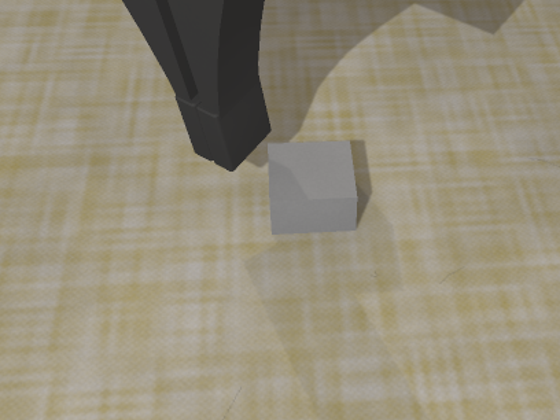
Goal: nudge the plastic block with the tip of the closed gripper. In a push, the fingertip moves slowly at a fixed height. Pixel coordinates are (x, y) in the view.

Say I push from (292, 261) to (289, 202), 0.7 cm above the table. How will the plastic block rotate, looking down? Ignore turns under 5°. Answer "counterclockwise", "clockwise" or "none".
clockwise
